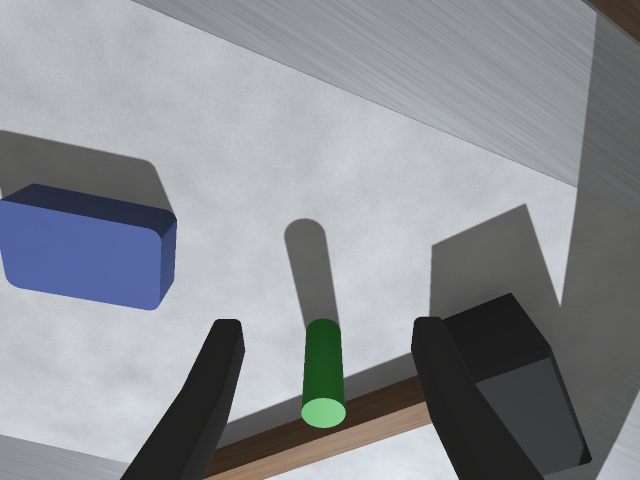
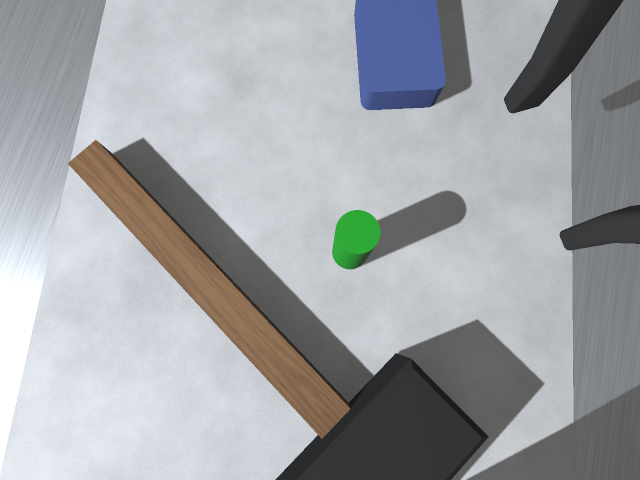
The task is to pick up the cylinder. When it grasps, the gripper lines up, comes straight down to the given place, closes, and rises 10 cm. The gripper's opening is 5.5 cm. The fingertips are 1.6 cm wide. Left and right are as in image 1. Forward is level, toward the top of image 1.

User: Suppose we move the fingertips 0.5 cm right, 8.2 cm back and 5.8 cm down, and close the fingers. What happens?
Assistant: It's held firmly, and lifts cleanly.

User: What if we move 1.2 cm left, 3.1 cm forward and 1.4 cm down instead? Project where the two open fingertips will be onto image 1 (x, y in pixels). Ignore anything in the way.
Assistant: (205, 233) and (377, 230)

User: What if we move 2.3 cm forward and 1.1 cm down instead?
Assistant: (243, 258) and (413, 256)

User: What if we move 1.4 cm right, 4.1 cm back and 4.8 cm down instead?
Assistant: (299, 333) and (411, 332)

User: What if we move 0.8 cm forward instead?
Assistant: (241, 319) and (414, 317)

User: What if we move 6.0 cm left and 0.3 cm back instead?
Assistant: (63, 343) and (228, 341)

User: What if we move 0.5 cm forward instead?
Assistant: (241, 325) and (414, 323)

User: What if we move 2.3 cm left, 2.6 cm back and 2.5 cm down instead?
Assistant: (206, 341) and (338, 340)
